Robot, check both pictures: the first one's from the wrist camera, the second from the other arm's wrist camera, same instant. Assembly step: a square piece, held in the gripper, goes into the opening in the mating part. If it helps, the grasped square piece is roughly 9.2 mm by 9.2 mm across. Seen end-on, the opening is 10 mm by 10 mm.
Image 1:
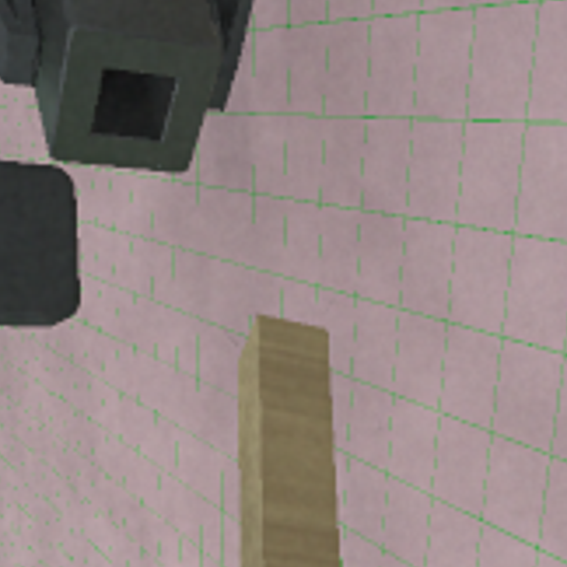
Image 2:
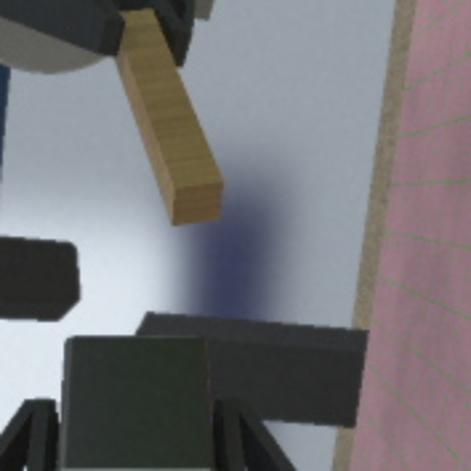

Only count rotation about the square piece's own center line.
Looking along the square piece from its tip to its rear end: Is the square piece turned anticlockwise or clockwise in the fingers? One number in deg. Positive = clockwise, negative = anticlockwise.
-18
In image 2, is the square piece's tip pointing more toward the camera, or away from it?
Toward
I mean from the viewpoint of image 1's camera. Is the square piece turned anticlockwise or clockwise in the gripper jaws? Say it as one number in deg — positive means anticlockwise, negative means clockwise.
-18
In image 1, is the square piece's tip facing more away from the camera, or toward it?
Away
